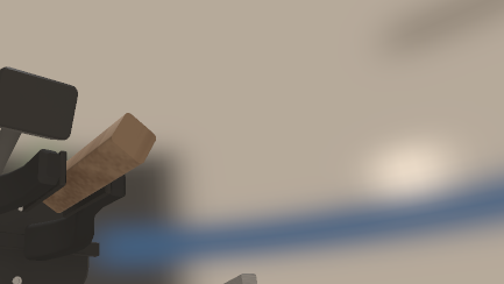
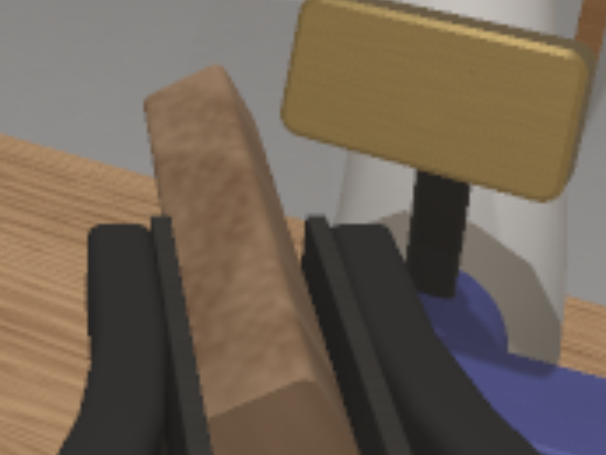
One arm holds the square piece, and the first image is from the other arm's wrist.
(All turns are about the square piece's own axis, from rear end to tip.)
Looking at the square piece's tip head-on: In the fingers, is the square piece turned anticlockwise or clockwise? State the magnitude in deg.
Clockwise, 30°

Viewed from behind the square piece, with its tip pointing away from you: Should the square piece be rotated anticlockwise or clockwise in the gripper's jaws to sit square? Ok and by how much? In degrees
Clockwise, 30°

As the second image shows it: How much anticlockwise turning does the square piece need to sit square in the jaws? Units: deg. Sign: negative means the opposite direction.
-30
